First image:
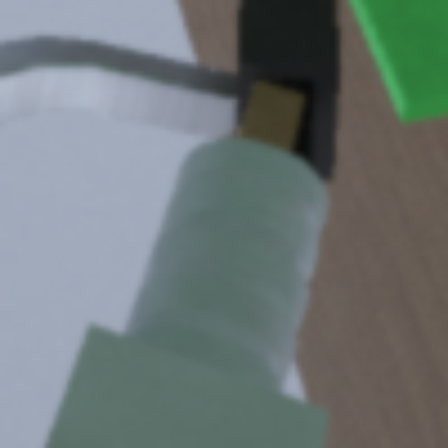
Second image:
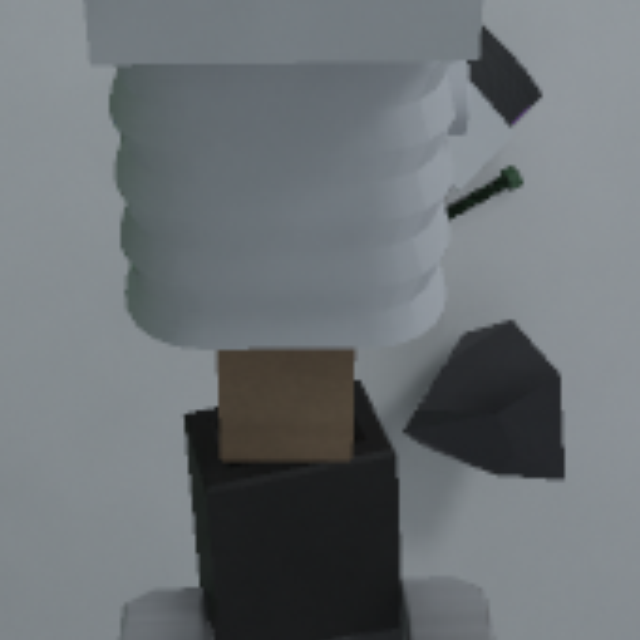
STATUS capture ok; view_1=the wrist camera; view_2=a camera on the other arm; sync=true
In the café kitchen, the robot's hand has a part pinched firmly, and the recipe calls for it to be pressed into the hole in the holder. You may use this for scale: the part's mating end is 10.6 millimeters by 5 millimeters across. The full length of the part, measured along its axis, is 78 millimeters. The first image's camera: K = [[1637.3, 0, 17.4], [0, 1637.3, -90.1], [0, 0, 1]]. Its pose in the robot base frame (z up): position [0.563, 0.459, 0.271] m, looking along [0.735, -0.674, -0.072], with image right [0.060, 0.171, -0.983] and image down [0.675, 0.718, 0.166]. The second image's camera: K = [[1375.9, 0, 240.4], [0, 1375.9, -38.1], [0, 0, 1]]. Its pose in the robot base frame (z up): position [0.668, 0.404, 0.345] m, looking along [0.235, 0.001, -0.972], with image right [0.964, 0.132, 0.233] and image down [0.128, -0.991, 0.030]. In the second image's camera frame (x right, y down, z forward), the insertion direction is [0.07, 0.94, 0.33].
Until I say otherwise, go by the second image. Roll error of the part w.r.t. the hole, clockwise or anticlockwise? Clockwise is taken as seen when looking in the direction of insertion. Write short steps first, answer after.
Across its leading end, its midline runs from x=225, y=438 to x=347, y=438
Matched to the hole, that would run from x=226, y=450 to x=345, y=426
So it's rolled about 14° clockwise
=> Clockwise
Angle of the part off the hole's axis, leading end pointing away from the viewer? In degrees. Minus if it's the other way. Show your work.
If it were straight, the part would be seen about 52° from end-on
It's seen about 42° from end-on
Its back end leans 52 - 42 = 10° toward the viewer, so its leading end points away from the viewer
=> 10
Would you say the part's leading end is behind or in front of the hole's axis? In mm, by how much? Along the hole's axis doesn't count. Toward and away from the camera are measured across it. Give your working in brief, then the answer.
The second image: leading end at x=286, y=438, hole at x=287, y=430
The first image: leading end at x=267, y=123, hole at x=286, y=123
Let g be the gap along the axis, d the offset away from the second image's camera, and s the offset to the right in the second image
s ≈ -0.1 mm
In the second image it looks -0.6 mm out along the axis: 0.79 g + 0.62 d = -0.6
In the first image it looks -1.9 mm across the axis (right is positive): 0.97 d - 0.24 s = -1.9
Solving: g = 0.8 mm, d = -2.0 mm
=> In front, 2.0 mm
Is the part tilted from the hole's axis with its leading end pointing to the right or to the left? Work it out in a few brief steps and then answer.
Leading end at x=286, y=438
30 mm back along its center line: x=283, y=143
If it were straight, that would be at x=264, y=108
The difference has a component of 16.2 px to the right
At about 13.57 px/mm, that's 16.2 / 13.57 = 1.2 mm
Its back end leans asin(1.2 / 30) = 2° that way, so its leading end points to the left
=> Left
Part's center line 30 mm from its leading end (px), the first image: x=207, y=338
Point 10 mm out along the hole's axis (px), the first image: x=287, y=189
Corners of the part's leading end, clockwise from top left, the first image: x=257, y=80, x=303, y=95, x=277, y=166, x=233, y=151
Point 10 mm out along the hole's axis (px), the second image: x=280, y=328
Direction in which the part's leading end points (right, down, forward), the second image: [0.02, 0.87, 0.48]
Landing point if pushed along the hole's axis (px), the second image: x=286, y=446
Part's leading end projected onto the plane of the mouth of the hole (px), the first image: x=267, y=119
